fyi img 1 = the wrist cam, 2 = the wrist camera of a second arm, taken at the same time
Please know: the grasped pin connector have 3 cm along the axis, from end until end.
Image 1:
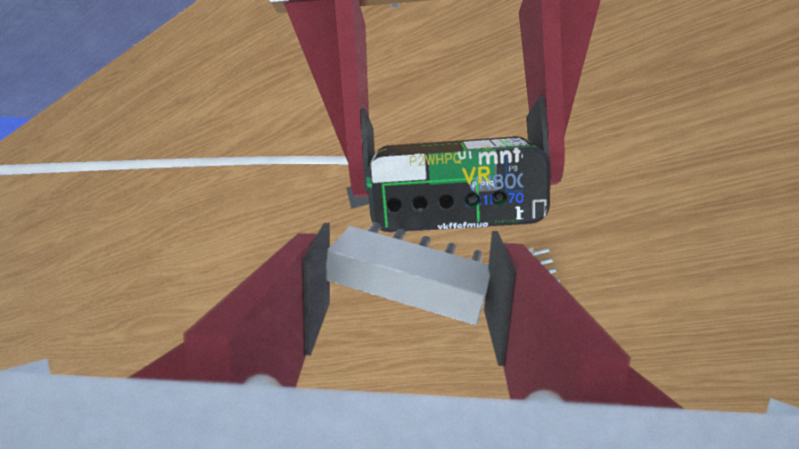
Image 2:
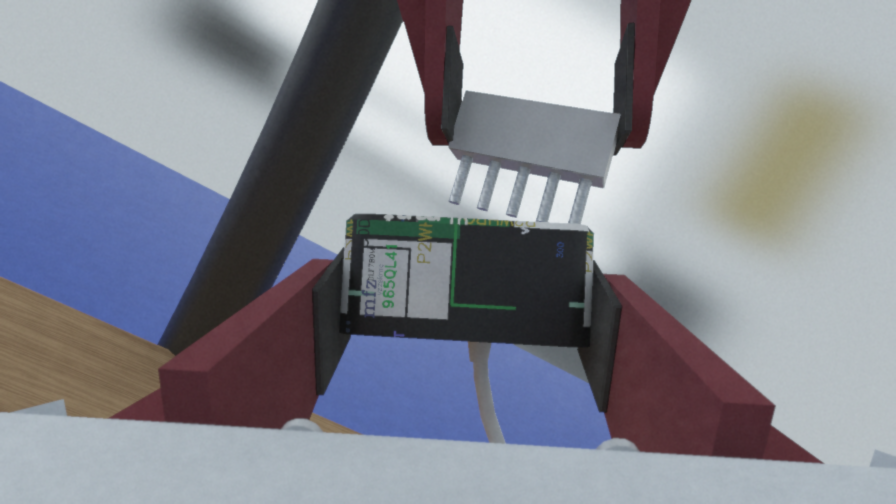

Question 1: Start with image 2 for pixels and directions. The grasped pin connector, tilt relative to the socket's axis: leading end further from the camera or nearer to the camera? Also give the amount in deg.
5° nearer
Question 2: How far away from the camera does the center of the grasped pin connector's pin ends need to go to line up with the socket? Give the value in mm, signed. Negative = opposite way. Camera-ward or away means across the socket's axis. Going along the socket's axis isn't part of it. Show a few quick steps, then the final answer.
Image 2: leading end at [511, 215], socket at [485, 225]
Image 1: leading end at [426, 240], socket at [446, 202]
Let g be the gap along the axis, d the offset away from image 2's camera, and s the offset to the right in image 2
s ≈ 6.3 mm
In image 2 it looks 2.8 mm out along the axis: 0.99 g - 0.11 d = 2.8
In image 1 it looks 10.2 mm out along the axis: 0.25 g + 0.95 d - 0.19 s = 10.2
Solving: g = 4.0 mm, d = 10.9 mm
Answer: -10.9
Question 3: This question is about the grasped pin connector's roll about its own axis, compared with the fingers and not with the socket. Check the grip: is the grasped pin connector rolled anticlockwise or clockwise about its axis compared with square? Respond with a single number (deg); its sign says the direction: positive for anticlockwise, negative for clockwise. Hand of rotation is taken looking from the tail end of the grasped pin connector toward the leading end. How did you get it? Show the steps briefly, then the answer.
Across its leading end, its midline runs from [448, 201] to [578, 230]
Square in the fingers, that would run from [446, 199] to [578, 232]
So it's rolled about 8° clockwise
Answer: -8
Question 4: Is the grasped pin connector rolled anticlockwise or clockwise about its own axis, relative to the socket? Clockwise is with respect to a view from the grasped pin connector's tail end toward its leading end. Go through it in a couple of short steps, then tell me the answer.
Across its leading end, its midline runs from [448, 201] to [578, 230]
Matched to the socket, that would run from [446, 197] to [577, 234]
So it's rolled about 15° clockwise
Answer: clockwise
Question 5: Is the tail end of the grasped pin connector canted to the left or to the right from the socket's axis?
right
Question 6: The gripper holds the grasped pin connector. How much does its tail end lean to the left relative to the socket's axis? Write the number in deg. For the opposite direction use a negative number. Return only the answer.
-13
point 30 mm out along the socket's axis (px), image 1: [452, 232]
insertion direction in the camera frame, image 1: [0.04, -0.29, 0.96]
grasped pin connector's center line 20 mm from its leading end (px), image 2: [531, 143]
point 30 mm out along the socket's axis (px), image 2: [491, 102]
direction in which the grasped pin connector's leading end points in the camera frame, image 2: [-0.28, 0.95, -0.12]
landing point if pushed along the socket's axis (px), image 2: [510, 231]
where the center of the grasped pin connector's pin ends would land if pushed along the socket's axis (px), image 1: [426, 236]
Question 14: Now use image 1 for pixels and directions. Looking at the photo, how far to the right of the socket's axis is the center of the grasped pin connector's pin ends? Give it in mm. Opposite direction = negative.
-7.4
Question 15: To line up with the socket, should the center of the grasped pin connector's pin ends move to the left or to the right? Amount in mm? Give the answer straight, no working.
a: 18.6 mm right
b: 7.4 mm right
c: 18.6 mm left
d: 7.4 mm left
b
